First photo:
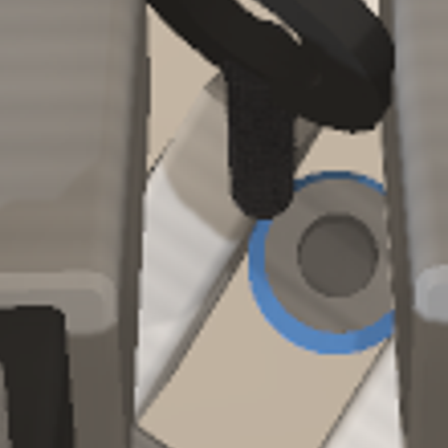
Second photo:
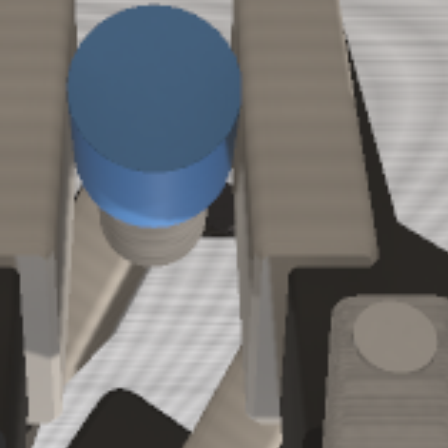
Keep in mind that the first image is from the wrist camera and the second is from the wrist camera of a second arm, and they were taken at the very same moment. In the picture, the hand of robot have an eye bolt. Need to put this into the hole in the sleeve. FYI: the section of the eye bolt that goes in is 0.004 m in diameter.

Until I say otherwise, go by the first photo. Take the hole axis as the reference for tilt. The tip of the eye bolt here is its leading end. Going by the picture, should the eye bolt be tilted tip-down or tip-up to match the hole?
tip-up
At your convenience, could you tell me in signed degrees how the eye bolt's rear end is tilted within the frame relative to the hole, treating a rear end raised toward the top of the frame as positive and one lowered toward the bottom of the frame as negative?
+16°
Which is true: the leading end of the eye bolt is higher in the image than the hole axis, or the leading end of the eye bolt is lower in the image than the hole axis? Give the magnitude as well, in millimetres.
3.8 mm higher
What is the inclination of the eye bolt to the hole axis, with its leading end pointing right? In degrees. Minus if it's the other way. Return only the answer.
-1
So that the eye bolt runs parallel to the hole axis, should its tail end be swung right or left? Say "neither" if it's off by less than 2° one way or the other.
neither
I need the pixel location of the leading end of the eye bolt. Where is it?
(262, 189)
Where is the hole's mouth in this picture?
(337, 255)
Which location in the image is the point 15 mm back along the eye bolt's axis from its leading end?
(261, 99)
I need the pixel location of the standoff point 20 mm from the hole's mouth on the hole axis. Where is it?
(340, 244)
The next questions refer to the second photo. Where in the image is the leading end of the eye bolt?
(222, 206)
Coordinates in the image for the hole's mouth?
(152, 212)
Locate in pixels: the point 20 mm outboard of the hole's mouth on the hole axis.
(151, 276)
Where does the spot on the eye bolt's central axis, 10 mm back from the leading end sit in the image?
(232, 212)
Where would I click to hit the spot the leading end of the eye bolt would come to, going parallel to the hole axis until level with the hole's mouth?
(223, 203)
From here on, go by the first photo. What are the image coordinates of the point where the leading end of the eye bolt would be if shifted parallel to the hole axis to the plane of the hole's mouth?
(262, 189)
